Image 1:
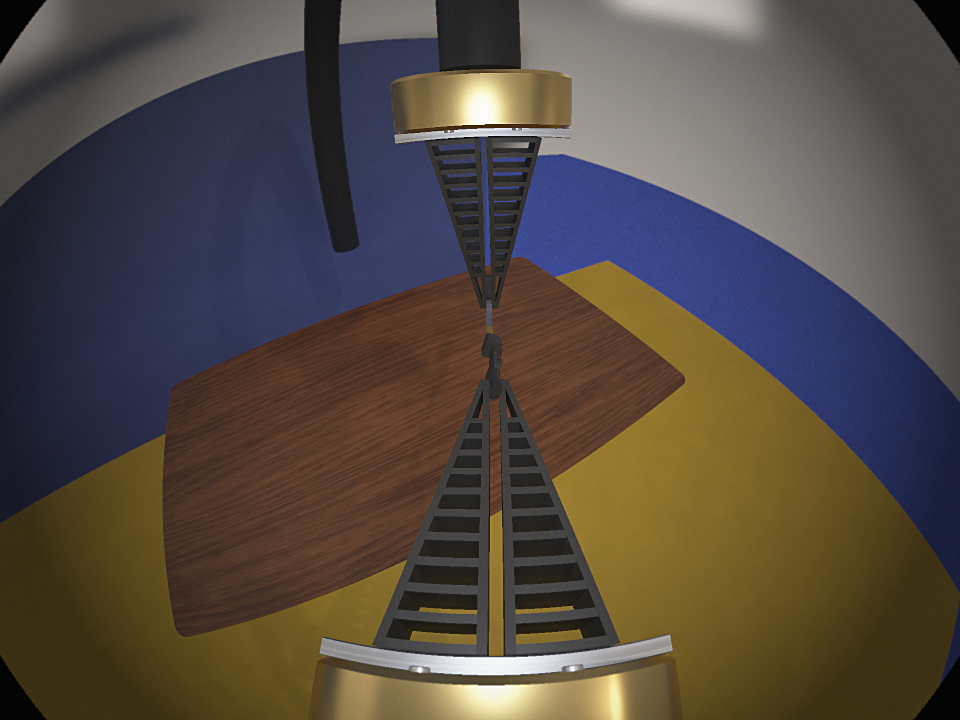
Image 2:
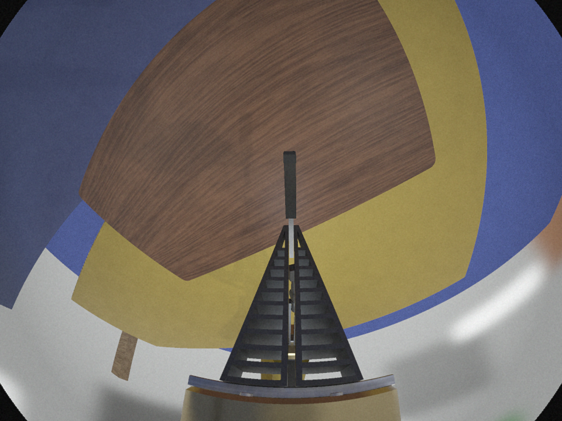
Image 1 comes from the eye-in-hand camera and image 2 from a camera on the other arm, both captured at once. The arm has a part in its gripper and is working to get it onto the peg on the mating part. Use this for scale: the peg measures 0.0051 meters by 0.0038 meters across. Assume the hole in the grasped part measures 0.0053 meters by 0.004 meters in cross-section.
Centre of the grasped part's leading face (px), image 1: [491, 342]
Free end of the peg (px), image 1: [489, 329]
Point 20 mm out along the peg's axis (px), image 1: [490, 346]
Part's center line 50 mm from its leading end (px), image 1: [494, 381]
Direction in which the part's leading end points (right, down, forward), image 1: [0.00, -0.40, 0.92]
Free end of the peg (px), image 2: [291, 255]
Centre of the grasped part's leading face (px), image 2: [292, 267]
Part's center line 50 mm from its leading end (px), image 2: [293, 304]
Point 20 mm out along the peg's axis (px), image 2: [291, 271]
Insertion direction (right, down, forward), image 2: [-0.04, -0.87, -0.48]
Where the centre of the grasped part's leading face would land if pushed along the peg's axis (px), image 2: [292, 255]
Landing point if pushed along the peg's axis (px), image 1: [491, 330]
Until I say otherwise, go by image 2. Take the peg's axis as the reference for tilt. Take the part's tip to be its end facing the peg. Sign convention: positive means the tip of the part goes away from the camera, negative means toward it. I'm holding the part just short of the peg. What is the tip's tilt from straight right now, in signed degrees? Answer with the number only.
9.1
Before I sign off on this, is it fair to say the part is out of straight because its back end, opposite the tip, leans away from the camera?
No
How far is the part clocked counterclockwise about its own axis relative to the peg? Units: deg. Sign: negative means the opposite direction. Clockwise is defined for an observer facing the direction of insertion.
-21.6
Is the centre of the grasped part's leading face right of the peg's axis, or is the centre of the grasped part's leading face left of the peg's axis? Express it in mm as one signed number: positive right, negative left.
0.8
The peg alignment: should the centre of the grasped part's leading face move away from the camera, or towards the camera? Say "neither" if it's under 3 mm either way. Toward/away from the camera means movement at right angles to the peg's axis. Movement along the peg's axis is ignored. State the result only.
neither
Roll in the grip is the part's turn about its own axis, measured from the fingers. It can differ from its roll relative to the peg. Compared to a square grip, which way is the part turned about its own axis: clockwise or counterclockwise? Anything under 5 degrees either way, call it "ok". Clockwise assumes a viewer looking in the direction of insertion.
Clockwise
